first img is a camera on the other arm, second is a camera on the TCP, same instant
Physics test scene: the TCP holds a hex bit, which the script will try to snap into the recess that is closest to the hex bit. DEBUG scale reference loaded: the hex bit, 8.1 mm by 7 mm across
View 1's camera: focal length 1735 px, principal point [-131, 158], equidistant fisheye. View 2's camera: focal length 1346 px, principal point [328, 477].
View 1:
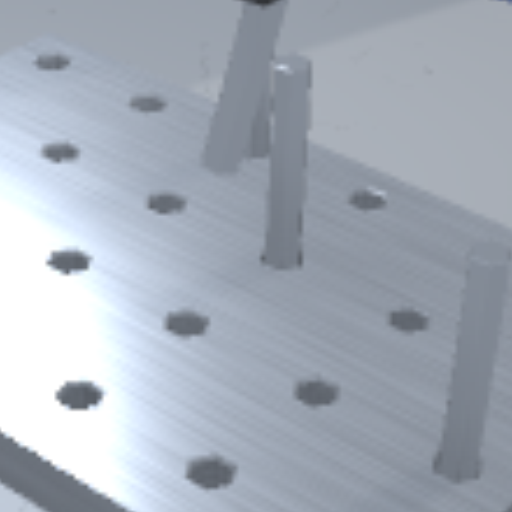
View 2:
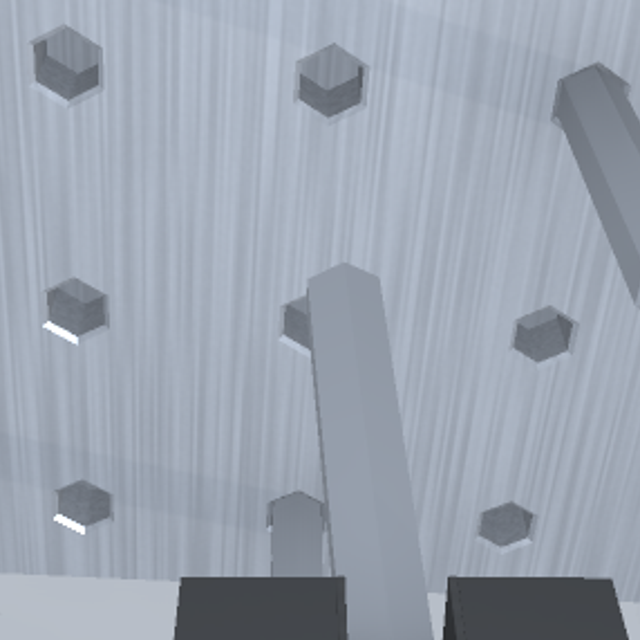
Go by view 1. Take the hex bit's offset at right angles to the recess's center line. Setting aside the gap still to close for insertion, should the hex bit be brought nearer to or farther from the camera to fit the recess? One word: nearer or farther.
farther
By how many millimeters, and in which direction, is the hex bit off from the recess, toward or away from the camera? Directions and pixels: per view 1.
3 mm toward the camera
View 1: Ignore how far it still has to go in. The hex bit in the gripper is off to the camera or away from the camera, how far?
To the camera, 3 mm.
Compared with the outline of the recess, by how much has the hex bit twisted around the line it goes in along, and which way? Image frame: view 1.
Anticlockwise, 4°.
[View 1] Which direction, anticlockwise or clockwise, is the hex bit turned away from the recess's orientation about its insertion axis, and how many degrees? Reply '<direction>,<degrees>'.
anticlockwise,4
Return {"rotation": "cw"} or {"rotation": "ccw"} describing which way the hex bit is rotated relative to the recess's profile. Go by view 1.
{"rotation": "ccw"}
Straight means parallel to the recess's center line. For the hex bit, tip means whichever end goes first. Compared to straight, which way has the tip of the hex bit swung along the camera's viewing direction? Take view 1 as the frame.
Away from the camera
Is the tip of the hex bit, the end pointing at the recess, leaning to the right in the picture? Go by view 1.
No
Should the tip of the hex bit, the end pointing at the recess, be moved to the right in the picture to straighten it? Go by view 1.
Yes
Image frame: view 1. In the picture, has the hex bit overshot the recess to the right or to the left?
It has overshot to the right.
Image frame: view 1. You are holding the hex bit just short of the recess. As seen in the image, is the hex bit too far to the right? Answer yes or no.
Yes
